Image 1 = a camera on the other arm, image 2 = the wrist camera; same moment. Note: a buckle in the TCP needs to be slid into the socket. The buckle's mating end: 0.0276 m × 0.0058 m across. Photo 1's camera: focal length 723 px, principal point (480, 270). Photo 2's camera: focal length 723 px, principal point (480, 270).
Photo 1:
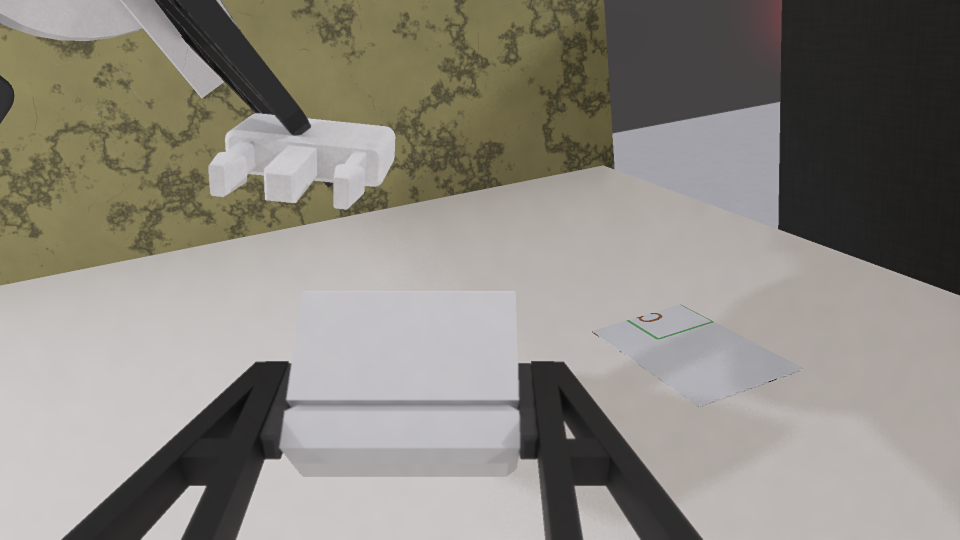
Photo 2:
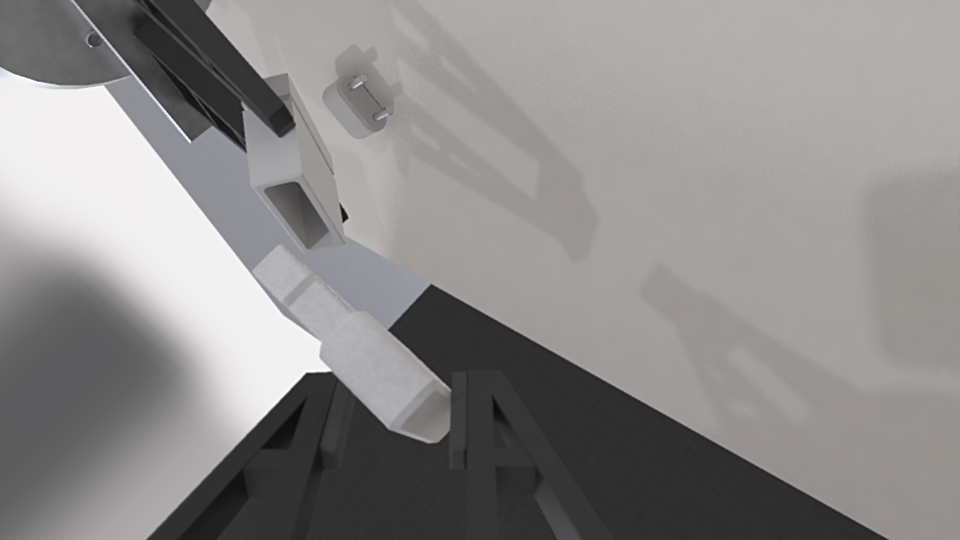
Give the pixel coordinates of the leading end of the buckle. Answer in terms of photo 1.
(279, 187)
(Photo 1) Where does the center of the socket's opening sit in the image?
(411, 305)
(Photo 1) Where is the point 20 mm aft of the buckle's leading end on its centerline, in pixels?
(308, 154)
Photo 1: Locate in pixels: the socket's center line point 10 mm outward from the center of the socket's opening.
(414, 250)
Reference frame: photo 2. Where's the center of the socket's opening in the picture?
(303, 218)
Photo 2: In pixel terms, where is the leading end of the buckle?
(296, 281)
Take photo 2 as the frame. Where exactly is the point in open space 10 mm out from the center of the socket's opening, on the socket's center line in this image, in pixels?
(309, 261)
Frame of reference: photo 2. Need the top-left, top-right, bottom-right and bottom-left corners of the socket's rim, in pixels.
(261, 188), (297, 180), (338, 243), (308, 250)
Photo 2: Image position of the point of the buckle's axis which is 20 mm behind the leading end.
(381, 365)
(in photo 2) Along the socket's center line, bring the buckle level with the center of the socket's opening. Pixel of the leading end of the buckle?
(278, 149)
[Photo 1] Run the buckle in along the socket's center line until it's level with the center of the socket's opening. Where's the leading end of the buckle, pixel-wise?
(256, 315)
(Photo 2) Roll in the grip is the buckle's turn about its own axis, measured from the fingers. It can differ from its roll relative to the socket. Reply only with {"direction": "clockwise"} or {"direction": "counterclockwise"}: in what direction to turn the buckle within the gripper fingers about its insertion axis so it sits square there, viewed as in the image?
{"direction": "clockwise"}
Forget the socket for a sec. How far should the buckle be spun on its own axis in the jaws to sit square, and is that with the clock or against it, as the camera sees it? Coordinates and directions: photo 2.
10.0 degrees with the clock
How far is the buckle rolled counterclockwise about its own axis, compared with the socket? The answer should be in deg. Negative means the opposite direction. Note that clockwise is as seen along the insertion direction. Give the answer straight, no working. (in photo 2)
4.4
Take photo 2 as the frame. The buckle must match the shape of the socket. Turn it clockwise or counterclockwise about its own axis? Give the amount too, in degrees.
4.4 deg clockwise
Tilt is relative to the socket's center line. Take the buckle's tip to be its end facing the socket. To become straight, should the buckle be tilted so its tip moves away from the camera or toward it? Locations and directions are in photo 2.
It should be tilted so its tip moves toward the camera.
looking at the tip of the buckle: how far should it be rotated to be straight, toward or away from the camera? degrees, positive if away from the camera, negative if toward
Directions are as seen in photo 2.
-6.3°
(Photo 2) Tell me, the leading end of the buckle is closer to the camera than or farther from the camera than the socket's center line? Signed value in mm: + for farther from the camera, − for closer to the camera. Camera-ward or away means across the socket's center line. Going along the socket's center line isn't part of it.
-25.1
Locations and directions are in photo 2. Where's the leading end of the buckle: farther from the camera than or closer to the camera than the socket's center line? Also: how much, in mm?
25.1 mm closer
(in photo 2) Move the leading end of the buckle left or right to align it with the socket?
right
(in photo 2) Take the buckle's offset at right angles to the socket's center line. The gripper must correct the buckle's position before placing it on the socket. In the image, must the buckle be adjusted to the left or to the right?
To the right
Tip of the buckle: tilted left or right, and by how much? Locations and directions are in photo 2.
Left by 33.0°
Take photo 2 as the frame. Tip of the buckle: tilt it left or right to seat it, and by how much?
Right by 33.0°
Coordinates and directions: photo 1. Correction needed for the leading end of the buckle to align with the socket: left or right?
right
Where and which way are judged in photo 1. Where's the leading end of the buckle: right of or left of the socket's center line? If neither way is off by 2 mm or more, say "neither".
left
